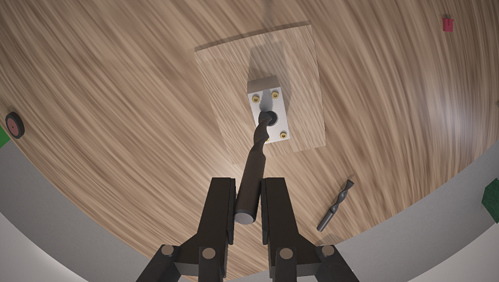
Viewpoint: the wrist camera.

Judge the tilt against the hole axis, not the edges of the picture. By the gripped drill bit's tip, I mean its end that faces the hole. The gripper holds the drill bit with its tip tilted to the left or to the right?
The tip is tilted to the right.
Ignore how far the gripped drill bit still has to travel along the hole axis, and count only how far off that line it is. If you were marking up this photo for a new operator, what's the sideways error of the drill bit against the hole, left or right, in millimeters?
Left, 2 mm
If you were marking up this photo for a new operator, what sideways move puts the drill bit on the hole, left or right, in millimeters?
Right, 2 mm
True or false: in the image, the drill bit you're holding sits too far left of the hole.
True
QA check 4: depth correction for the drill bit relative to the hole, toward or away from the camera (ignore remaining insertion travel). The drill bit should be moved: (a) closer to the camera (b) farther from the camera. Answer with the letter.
b
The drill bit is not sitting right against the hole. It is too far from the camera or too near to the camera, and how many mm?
Too near to the camera, by 5 mm.
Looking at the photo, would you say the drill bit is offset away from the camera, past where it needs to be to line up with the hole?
No
